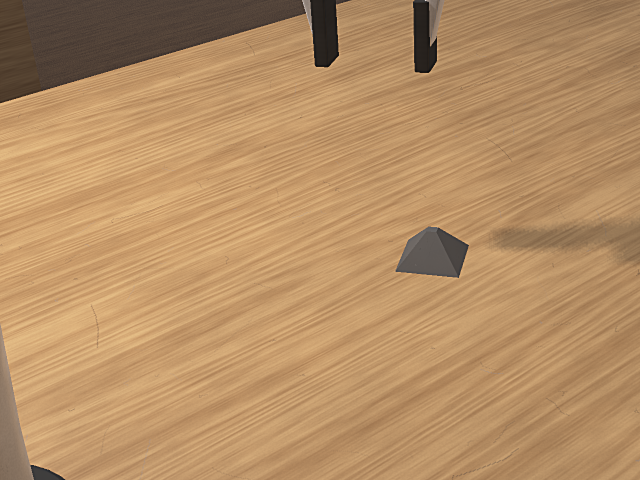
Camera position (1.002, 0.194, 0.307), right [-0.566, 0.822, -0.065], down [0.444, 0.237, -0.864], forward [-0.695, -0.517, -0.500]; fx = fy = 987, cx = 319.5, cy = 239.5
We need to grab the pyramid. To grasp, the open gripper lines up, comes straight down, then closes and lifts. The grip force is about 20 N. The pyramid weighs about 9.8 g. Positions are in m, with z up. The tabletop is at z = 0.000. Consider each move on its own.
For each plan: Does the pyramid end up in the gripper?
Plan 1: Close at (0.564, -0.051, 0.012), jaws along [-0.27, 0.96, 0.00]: No.
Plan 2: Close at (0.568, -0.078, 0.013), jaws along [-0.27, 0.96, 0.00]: No.
